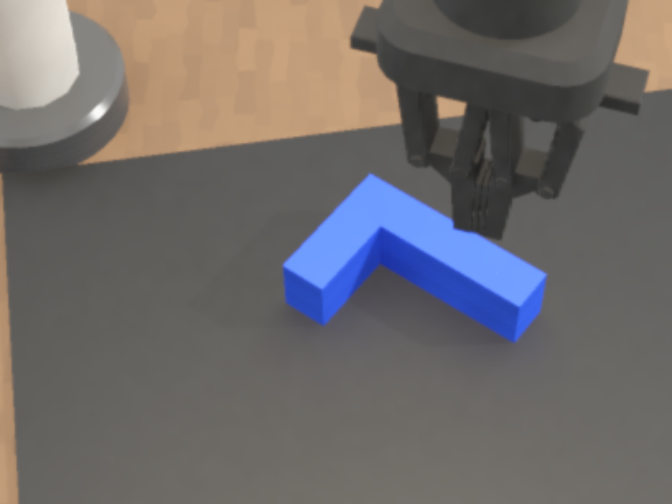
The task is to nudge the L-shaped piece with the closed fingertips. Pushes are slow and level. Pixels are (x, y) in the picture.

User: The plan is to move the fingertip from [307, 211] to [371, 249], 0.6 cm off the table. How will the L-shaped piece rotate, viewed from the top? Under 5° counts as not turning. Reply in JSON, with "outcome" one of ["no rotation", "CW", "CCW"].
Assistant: {"outcome": "no rotation"}

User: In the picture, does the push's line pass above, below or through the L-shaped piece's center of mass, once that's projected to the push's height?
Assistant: Through it

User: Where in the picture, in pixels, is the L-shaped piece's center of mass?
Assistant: [407, 259]

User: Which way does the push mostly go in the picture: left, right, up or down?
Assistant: right
